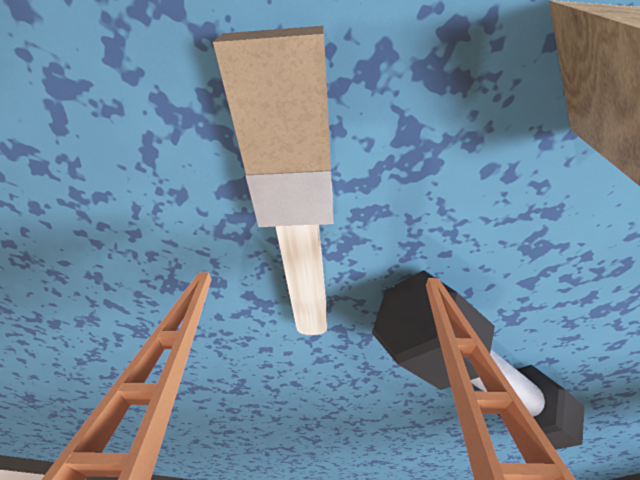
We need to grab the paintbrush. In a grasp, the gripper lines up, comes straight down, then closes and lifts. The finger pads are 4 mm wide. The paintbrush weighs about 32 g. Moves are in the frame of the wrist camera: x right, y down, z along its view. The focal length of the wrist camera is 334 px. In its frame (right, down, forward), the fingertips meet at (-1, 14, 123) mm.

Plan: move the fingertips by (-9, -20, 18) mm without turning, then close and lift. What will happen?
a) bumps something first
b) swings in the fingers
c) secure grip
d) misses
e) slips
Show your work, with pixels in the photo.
Open fingertips: (203, 223) and (392, 228)
Their height above the table: 16 mm
Way in: clear.
Between the pads: nothing. They close 3 mm short of it.
Answer: d

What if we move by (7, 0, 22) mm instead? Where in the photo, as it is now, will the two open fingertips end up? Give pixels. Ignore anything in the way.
(242, 270) and (426, 275)

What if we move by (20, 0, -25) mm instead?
(248, 285) and (521, 292)
